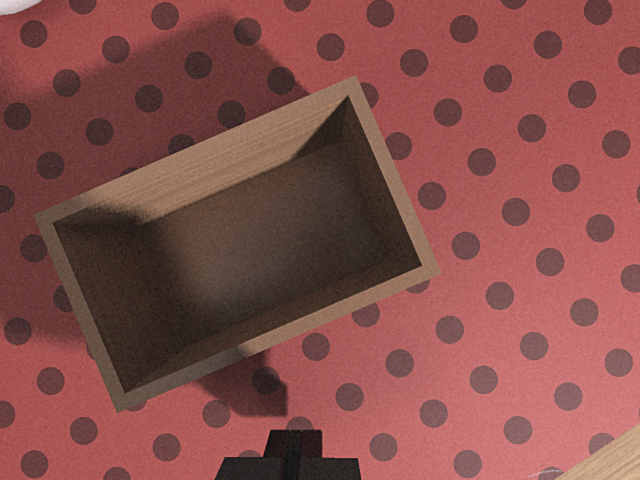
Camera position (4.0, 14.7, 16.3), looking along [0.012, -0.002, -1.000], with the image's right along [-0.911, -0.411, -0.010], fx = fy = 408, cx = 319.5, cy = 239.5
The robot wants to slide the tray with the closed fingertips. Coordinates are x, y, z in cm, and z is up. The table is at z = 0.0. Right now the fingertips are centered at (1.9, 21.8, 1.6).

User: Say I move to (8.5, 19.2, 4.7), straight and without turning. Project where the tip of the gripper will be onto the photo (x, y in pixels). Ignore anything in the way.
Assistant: (115, 321)

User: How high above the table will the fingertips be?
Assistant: 4.7 cm

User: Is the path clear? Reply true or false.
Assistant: false
